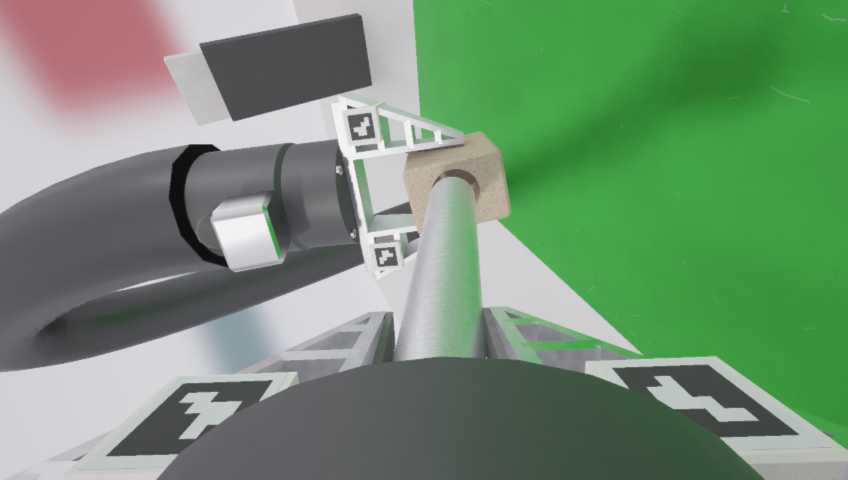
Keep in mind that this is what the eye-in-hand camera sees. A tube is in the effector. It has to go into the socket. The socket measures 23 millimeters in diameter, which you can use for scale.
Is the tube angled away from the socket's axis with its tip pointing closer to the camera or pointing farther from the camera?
Closer
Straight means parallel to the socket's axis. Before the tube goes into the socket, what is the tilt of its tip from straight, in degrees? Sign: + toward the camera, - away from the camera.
+2°
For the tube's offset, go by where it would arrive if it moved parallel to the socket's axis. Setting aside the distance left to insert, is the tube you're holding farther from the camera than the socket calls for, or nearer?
Nearer
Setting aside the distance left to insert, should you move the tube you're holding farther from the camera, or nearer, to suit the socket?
Farther
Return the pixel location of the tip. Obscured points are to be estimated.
(452, 198)
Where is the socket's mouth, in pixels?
(455, 193)
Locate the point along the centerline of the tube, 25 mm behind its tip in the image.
(450, 222)
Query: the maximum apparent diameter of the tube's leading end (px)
45
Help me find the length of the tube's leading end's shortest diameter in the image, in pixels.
42
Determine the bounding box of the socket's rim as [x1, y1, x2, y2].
[431, 169, 480, 215]
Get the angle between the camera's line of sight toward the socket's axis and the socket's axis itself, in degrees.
17
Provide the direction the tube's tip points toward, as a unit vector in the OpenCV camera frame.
[0.10, -0.46, 0.88]
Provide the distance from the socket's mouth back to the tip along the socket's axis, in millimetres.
10
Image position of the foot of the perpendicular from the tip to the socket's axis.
(457, 199)
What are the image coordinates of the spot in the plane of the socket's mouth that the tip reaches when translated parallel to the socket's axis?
(450, 192)
